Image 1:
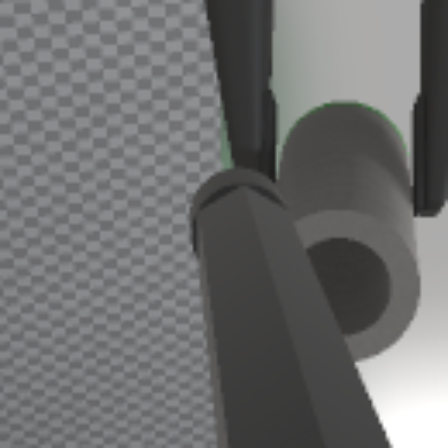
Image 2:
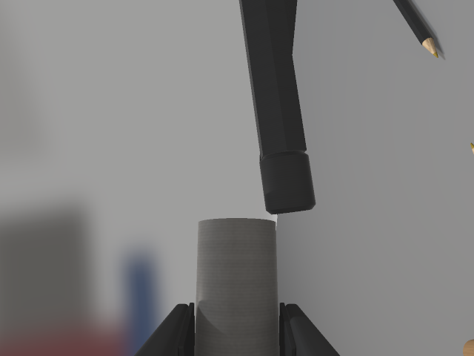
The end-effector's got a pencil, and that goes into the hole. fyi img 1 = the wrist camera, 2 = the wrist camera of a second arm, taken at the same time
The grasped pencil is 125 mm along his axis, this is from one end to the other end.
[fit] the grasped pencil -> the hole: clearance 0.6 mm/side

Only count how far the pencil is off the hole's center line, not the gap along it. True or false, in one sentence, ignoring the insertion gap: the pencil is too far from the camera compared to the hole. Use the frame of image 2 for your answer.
False, it is not too far from the camera.

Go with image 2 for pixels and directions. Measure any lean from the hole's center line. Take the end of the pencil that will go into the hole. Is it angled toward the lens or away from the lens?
Away from the lens

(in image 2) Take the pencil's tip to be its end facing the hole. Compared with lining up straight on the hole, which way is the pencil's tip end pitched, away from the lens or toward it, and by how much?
Away from the lens, 9°

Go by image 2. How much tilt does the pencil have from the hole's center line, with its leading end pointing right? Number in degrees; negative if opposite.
7

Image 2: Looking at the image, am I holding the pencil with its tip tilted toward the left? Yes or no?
No
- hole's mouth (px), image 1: [339, 287]
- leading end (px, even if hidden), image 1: [237, 213]
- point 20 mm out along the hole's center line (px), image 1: [336, 362]
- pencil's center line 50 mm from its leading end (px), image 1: [267, 331]
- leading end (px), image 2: [291, 211]
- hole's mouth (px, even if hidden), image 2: [237, 222]
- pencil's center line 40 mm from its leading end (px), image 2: [265, 36]
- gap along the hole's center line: 1 mm
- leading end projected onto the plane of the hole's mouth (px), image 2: [291, 218]
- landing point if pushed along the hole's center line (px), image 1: [238, 209]
